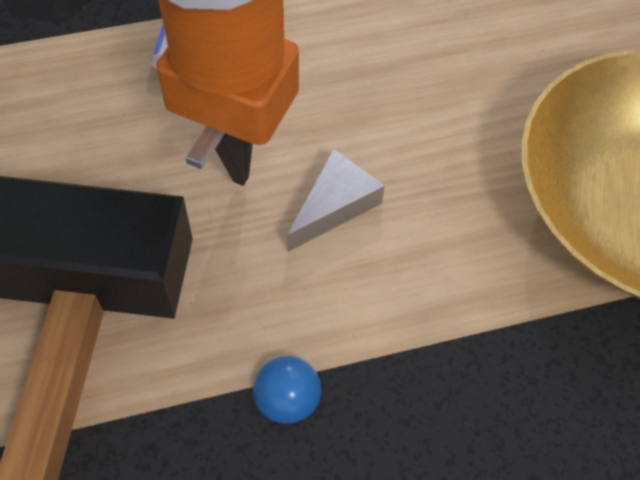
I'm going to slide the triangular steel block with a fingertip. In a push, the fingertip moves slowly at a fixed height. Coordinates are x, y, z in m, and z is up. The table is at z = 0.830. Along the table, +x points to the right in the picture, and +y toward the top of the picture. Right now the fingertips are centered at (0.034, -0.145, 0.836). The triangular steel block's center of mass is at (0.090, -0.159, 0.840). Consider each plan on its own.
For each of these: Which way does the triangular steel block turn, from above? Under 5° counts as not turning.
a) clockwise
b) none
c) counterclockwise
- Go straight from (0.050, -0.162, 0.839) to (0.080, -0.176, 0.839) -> c
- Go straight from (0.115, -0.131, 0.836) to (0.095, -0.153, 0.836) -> b
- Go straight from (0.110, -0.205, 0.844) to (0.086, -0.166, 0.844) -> a
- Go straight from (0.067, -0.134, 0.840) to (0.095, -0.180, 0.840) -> c
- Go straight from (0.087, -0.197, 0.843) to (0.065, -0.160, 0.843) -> a
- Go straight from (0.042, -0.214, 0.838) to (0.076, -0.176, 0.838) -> b
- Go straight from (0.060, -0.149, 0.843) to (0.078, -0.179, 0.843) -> c
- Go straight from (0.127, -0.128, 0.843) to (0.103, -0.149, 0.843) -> b
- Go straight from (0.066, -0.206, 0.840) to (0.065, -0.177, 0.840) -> a
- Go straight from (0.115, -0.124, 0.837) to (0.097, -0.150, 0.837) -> b
